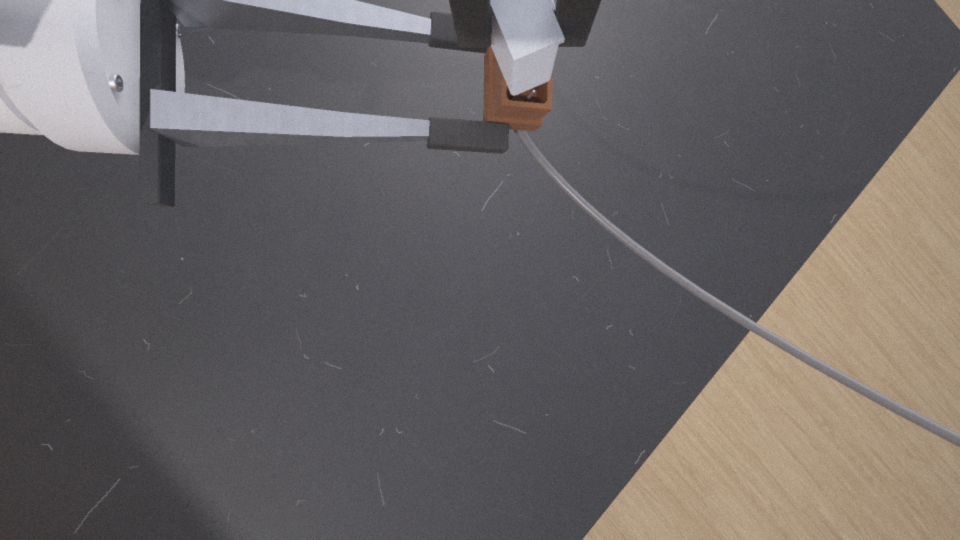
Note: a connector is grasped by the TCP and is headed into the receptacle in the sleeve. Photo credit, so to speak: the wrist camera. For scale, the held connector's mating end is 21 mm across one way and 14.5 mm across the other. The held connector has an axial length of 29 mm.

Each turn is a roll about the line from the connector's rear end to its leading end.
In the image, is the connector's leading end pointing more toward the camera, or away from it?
away

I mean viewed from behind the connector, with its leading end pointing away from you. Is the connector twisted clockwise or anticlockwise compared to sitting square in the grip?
anticlockwise

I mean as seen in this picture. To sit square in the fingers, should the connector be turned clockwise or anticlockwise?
clockwise

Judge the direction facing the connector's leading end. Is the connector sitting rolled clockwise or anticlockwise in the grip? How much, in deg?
clockwise, 23.2°

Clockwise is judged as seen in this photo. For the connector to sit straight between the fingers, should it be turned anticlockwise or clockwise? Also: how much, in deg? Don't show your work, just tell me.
clockwise, 23.2°
